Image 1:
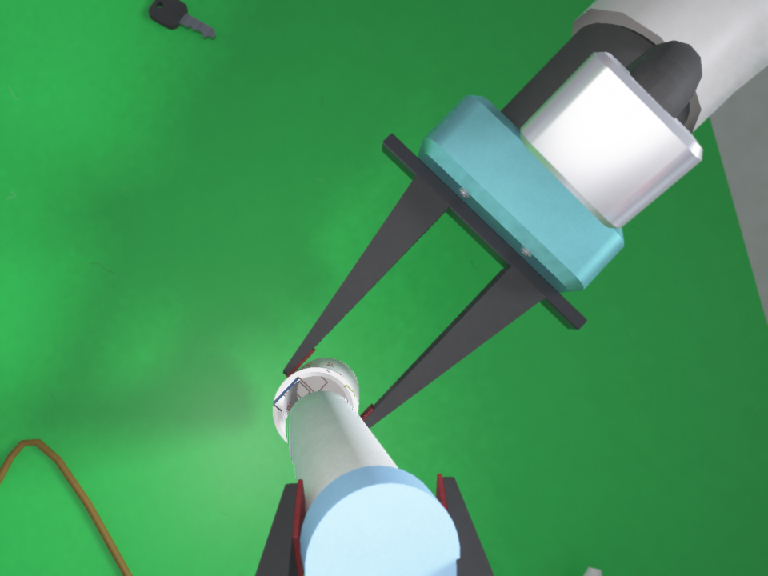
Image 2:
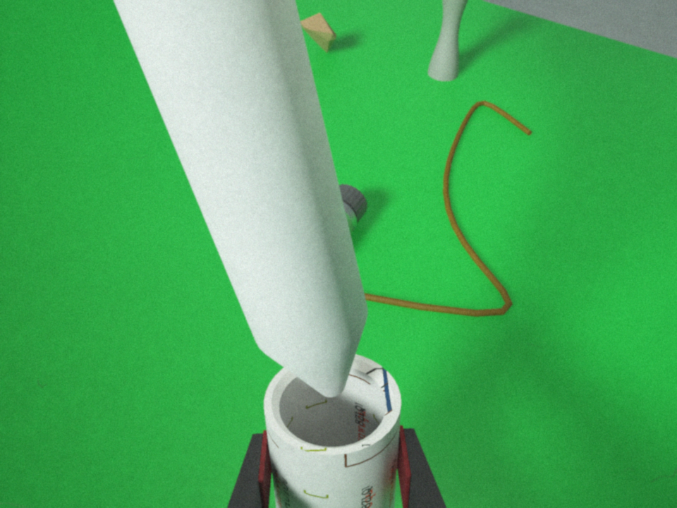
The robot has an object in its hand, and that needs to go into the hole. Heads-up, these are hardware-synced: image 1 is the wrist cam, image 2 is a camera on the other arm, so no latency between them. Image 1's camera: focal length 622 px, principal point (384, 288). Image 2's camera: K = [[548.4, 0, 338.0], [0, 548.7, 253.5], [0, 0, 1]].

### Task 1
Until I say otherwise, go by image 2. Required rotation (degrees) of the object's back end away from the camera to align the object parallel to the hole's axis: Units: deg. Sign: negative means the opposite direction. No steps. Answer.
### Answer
4
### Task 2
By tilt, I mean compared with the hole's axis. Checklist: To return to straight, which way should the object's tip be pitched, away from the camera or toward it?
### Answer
The tip should be pitched 4° toward the camera.
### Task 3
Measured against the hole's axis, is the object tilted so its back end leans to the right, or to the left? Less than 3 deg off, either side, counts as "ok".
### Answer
Left
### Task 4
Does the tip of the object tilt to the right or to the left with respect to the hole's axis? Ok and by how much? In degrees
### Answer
Right, 11 deg
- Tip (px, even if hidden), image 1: (314, 411)
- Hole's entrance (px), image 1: (315, 410)
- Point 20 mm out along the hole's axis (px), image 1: (311, 418)
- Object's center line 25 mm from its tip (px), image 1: (322, 428)
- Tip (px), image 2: (332, 386)
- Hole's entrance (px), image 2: (332, 397)
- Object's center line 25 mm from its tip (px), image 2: (307, 310)
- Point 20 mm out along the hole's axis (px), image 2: (330, 334)
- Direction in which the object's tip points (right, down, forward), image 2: [0.20, 0.79, 0.58]
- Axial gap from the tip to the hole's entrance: 3.8 mm
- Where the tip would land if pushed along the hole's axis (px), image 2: (332, 397)
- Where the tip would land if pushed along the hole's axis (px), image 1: (315, 409)
